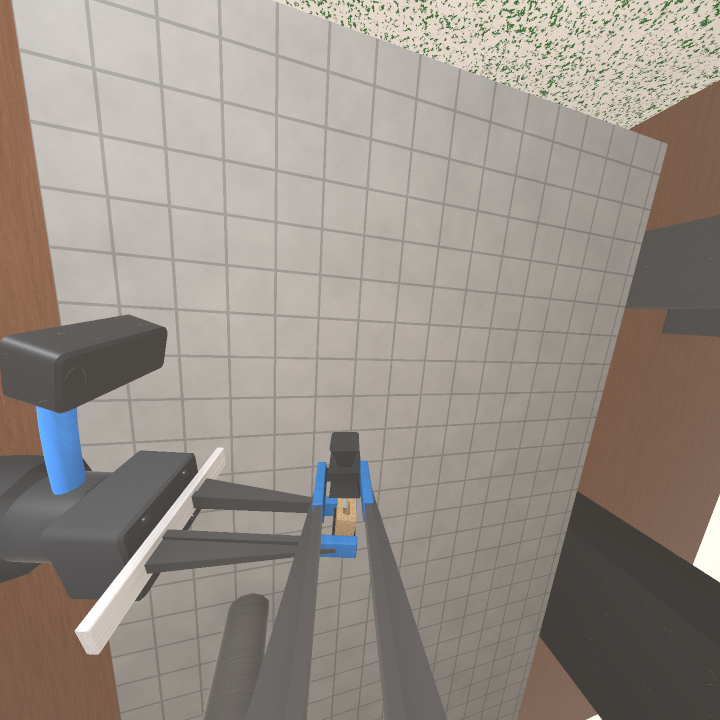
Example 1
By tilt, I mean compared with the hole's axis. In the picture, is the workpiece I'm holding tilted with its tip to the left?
No

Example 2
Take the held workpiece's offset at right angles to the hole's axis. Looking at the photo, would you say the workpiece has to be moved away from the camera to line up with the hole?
Yes

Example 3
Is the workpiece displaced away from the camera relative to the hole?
No

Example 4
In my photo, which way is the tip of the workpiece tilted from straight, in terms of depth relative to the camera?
Toward the camera

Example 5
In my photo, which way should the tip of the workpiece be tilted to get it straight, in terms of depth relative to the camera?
Away from the camera

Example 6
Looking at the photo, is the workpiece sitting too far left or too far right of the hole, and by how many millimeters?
Too far left, 1.4 mm

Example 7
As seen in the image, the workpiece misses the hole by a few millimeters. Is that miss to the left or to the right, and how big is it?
To the left, 1.4 mm
